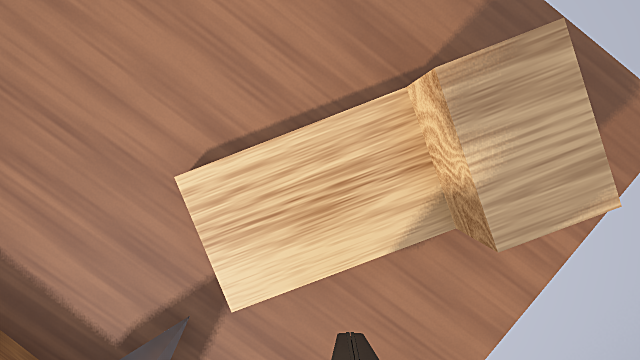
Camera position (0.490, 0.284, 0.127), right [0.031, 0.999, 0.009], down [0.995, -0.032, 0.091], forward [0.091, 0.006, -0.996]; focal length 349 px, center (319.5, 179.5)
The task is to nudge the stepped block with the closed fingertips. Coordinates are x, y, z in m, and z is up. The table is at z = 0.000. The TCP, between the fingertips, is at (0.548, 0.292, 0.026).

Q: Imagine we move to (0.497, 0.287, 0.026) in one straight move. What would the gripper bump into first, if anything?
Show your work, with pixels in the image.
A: Path of the gripper's tip: (349, 338) to (327, 170)
Height above the table: 0.026 m to 0.026 m
Nothing is in the way.
Answer: Nothing
